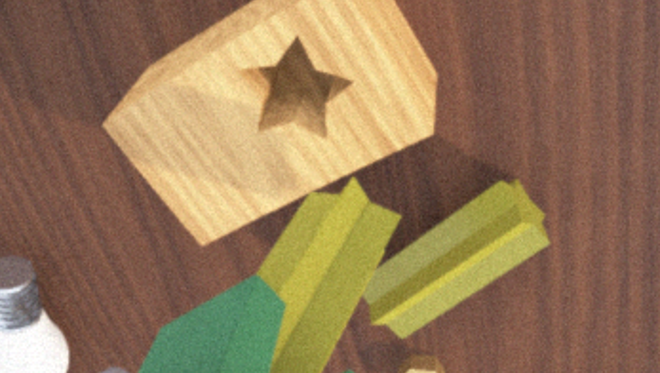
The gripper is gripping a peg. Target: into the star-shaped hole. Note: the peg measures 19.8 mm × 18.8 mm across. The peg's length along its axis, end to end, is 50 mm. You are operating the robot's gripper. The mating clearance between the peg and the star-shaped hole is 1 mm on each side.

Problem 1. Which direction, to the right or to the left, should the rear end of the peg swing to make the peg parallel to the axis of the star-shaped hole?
right

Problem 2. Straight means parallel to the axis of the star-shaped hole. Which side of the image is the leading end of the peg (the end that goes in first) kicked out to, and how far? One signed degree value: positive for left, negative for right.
-14°

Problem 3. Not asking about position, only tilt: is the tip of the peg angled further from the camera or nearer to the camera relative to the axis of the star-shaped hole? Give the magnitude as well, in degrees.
nearer, 14°

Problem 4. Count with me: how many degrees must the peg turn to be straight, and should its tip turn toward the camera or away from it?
14 degrees, away from the camera.

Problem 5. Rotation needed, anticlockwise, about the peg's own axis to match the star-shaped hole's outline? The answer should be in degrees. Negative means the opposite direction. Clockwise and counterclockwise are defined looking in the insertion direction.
-4

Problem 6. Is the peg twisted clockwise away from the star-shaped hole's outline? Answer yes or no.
No

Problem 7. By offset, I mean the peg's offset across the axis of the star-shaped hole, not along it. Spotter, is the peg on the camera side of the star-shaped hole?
No

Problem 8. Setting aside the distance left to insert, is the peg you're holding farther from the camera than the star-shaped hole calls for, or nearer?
Farther
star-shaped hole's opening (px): (294, 92)
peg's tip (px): (355, 215)
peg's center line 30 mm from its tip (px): (290, 326)

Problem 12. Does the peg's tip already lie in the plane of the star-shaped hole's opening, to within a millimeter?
no
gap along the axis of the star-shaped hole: 9 mm
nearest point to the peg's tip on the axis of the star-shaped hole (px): (285, 113)
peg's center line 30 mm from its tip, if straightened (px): (337, 315)
